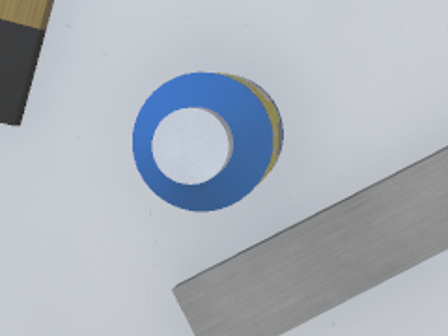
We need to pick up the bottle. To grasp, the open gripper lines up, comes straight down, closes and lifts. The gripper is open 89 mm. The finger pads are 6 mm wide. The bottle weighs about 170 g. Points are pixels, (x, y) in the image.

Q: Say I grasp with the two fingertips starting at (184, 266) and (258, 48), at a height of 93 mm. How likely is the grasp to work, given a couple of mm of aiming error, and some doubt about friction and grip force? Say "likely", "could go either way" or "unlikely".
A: could go either way
